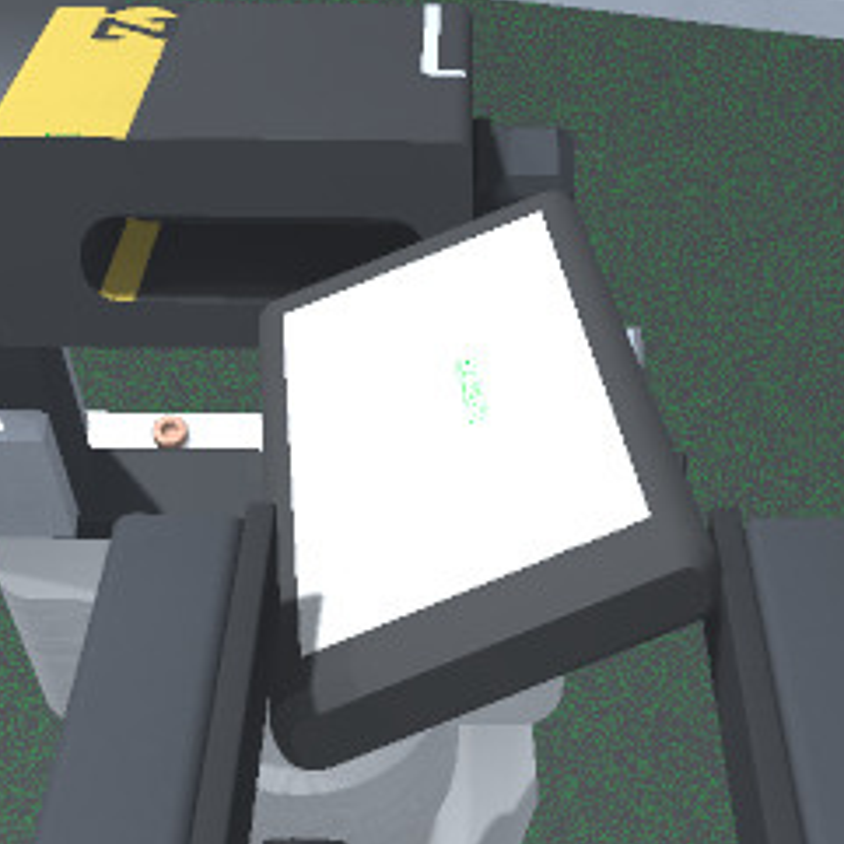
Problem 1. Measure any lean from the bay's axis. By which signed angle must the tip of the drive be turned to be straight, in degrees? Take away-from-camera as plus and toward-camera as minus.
-1.9°
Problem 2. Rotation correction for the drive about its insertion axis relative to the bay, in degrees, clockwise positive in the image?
+22.0
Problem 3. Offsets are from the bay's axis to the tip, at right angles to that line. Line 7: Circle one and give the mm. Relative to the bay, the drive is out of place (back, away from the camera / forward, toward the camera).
Forward, toward the camera, 7.9 mm
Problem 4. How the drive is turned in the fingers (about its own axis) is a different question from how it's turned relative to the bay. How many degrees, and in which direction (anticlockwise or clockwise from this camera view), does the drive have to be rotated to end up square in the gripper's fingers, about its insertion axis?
22.0°, clockwise
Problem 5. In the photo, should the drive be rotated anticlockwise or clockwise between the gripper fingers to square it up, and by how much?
It should be rotated 22.0° clockwise between the fingers.
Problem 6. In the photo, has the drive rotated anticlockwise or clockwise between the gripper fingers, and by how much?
It has rotated 22.0° anticlockwise between the fingers.
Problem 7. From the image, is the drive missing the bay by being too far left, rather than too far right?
No
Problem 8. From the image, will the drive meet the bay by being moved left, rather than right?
Yes
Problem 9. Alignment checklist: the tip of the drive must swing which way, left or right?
right
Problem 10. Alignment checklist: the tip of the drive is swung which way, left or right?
left
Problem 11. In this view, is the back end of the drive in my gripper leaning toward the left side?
No
